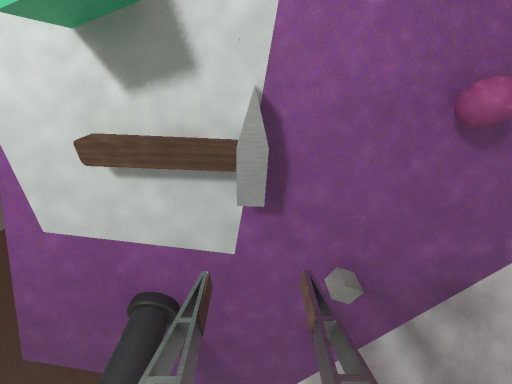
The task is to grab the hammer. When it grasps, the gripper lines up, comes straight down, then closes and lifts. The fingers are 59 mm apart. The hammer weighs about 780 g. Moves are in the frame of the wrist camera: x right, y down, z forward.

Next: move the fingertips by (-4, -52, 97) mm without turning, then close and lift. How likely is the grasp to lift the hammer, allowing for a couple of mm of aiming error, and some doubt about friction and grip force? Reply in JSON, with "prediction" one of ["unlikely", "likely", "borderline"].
{"prediction": "borderline"}

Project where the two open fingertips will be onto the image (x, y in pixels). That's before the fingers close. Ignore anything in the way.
(227, 196) and (278, 196)

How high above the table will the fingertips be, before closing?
25 mm
